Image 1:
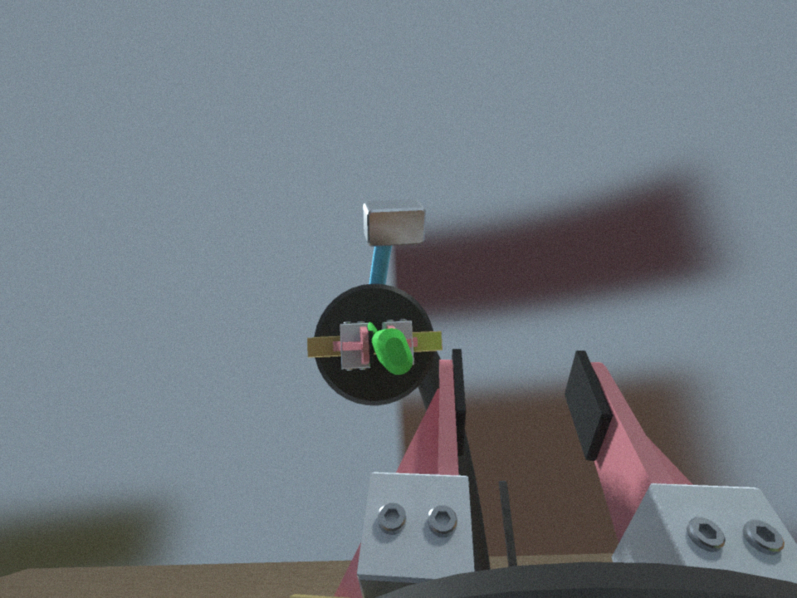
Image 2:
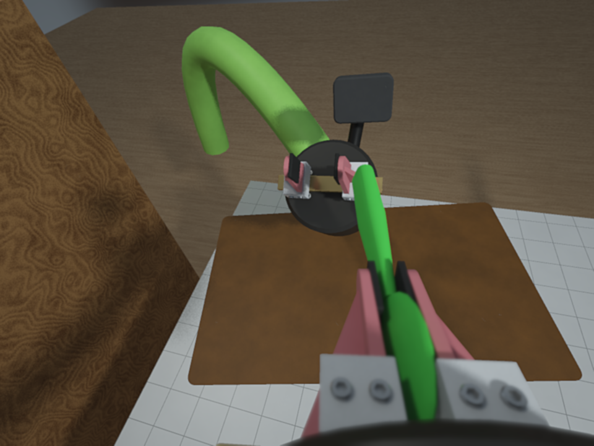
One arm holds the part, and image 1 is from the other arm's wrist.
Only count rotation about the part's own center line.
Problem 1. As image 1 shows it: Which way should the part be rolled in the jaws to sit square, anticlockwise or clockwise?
Clockwise
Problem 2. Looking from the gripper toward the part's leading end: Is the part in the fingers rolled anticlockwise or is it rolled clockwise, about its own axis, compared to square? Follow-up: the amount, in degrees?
Clockwise, 19°
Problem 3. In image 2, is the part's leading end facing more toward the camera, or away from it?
Away
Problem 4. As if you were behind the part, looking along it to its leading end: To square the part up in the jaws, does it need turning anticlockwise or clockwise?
Anticlockwise
